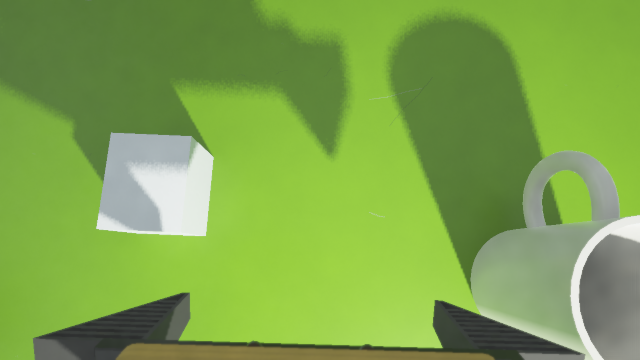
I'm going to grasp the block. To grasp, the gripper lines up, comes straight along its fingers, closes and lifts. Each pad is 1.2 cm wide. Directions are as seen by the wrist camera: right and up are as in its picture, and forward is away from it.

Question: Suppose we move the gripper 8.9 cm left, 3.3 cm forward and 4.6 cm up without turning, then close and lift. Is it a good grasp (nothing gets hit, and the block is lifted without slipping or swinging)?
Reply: Yes.

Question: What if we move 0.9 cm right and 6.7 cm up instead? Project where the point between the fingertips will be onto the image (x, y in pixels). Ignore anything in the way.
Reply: (332, 154)

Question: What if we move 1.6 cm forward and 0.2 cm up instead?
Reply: (312, 294)
